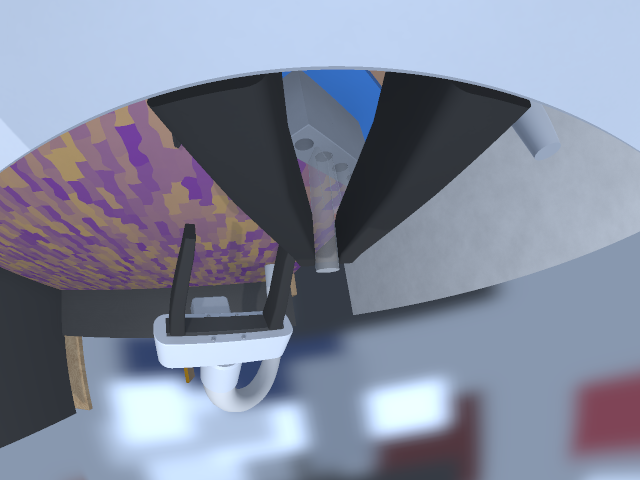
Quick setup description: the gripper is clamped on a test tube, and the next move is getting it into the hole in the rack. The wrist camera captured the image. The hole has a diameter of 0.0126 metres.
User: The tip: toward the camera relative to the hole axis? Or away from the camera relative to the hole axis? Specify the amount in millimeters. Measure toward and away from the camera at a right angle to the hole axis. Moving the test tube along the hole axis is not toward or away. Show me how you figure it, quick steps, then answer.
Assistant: Tip at (316, 148), hole at (304, 144)
Gap along the axis ≈ 7.3 mm
Pushed straight in, it lands at (315, 139)
Its miss has a component of 3.3 px toward the camera
Scale that way ≈ 0.96 px/mm
Offset = 3.3 / 0.96 = 3.4 mm
=> toward, 3.4 mm
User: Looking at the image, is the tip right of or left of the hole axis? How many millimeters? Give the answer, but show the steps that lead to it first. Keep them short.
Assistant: Tip at (316, 148), hole at (304, 144)
Gap along the axis ≈ 7.3 mm
Pushed straight in, it lands at (315, 139)
Its miss has a component of 11.7 px right
Scale that way ≈ 1.56 px/mm
Offset = 11.7 / 1.56 = 7.5 mm
=> right, 7.5 mm
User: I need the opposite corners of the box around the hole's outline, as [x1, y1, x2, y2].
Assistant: [294, 138, 313, 150]
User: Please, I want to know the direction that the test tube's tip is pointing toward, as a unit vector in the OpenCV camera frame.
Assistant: [-0.08, -0.95, 0.30]
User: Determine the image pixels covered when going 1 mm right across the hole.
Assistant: 1.5
